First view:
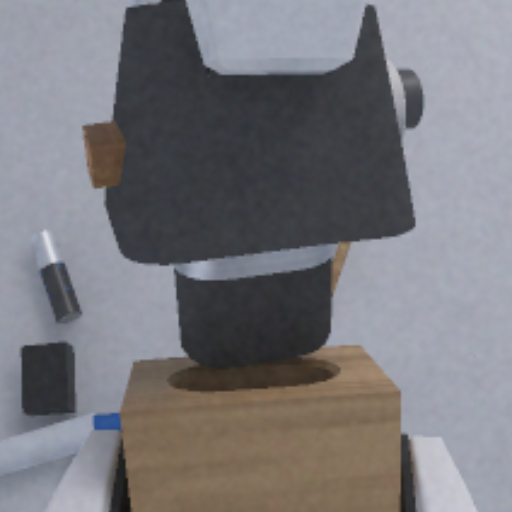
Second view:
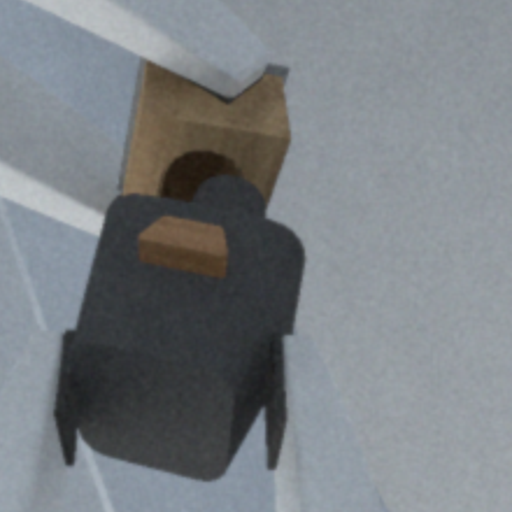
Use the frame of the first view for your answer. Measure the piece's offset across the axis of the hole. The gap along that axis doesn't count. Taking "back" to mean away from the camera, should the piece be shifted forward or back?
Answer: forward
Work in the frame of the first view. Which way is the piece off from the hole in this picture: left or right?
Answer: right
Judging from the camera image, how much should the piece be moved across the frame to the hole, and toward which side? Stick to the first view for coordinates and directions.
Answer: 0.7 mm toward the left
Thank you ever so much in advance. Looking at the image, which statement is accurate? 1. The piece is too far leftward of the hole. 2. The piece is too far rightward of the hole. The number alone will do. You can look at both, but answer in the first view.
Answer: 2
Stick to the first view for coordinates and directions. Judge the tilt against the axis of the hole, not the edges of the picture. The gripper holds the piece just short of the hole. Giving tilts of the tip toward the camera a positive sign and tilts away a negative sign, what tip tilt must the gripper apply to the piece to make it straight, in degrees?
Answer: +15.8°
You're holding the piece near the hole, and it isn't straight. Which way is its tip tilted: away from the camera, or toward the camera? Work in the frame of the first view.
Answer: away
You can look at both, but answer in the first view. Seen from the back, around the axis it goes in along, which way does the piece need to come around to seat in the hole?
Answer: Clockwise
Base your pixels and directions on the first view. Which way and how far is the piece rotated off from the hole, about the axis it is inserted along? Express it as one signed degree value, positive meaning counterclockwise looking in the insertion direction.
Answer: +10.1°
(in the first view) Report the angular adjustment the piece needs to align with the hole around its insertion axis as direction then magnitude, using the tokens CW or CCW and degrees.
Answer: CW 10.1
